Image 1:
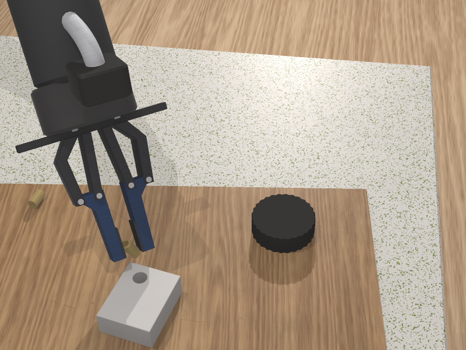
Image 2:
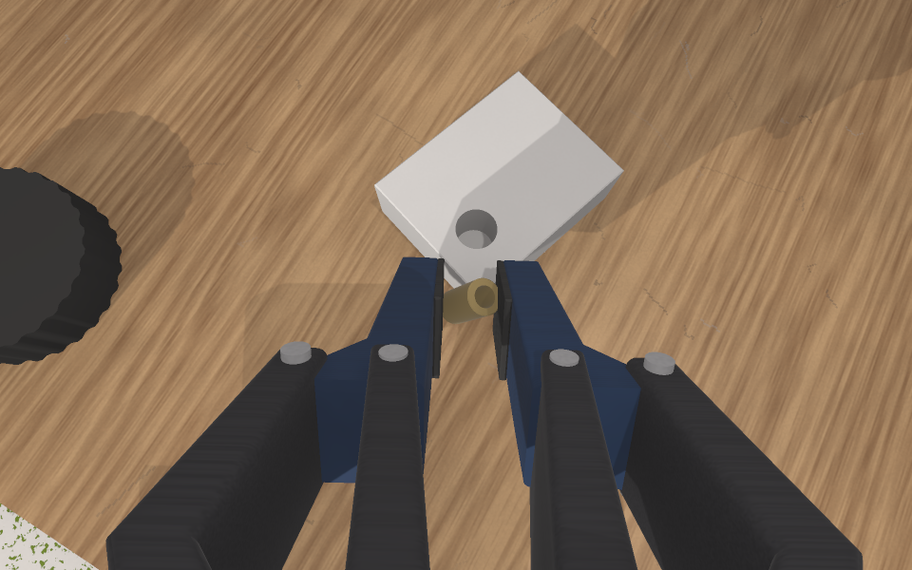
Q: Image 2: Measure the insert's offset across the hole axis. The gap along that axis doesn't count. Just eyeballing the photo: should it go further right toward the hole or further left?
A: It should go further right.

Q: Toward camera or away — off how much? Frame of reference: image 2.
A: 23.8 mm toward the camera.

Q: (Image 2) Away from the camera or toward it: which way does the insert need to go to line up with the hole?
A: away

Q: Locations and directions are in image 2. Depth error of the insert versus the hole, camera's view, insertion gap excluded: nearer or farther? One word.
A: nearer

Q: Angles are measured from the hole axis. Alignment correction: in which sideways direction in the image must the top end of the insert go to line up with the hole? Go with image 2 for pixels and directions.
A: Left

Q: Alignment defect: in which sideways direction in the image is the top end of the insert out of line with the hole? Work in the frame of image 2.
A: Right
